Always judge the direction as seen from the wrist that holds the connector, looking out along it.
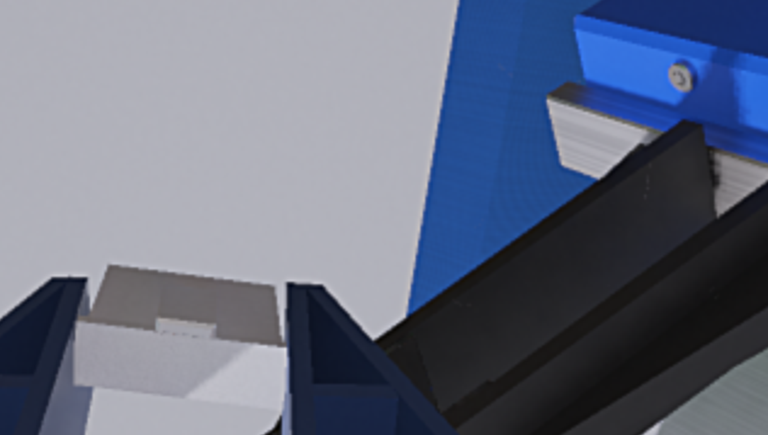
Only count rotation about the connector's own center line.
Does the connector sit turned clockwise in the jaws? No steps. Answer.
yes
